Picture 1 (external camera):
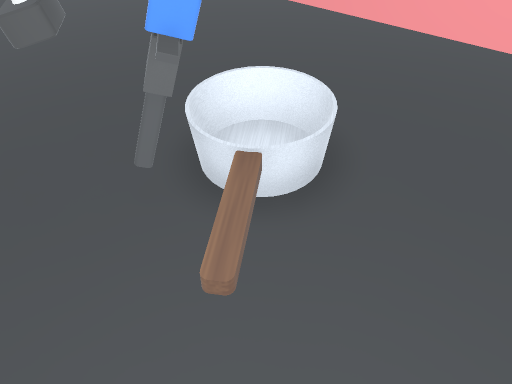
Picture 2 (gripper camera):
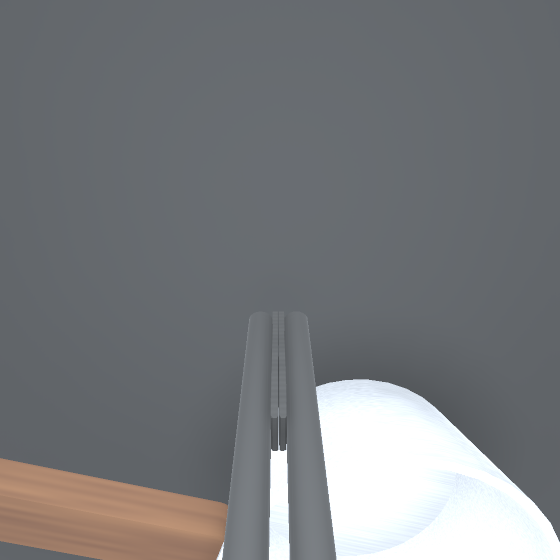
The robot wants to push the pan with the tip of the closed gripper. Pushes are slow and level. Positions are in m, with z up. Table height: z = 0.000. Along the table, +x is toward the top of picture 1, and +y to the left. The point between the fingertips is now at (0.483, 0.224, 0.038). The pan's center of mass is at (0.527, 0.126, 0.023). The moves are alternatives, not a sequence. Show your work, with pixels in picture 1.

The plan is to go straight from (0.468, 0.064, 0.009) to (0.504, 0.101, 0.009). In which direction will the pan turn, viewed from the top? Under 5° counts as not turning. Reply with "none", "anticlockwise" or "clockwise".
Center of mass: (259, 141)
Path: (332, 194) to (286, 168)
Looking along the push, its line passes 0.001 m right of the center of mass.
That leaves almost no lever to turn it.
Answer: none

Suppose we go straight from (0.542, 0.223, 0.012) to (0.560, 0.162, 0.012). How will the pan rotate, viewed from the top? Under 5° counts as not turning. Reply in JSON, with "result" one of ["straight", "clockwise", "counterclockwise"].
Center of mass: (259, 141)
Path: (159, 142) to (223, 130)
Looking along the push, its line passes 0.042 m left of the center of mass.
Pushing on the left turns it clockwise.
Answer: {"result": "clockwise"}

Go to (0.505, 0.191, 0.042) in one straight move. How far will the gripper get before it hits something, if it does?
Path of the gripper's tip: (143, 159) to (185, 139)
Height above the table: 0.038 m to 0.042 m
After 0.031 m, a finger hits the pan at (189, 120).
Answer: About 0.031 m

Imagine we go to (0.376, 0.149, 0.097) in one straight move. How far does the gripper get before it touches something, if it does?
Path of the gripper's tip: (143, 159) to (222, 192)
Height above the table: 0.038 m to 0.097 m
Nothing is in the way.
Answer: All the way

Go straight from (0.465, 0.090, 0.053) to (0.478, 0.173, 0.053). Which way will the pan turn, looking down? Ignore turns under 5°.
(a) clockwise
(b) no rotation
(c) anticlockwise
Center of mass: (259, 141)
Path: (304, 157) to (202, 148)
Looking along the push, its line passes 0.055 m left of the center of mass.
Pushing on the left turns it clockwise.
Answer: a

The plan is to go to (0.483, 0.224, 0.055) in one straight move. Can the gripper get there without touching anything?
Path of the gripper's tip: (143, 159) to (140, 142)
Height above the table: 0.038 m to 0.055 m
Nothing is in the way.
Answer: Yes.

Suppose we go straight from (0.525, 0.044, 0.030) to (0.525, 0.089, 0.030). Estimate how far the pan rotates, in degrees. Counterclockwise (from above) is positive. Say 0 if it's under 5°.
Center of mass: (259, 141)
Path: (349, 135) to (299, 136)
Looking along the push, its line passes 0.001 m left of the center of mass.
That leaves almost no lever to turn it.
Answer: 0
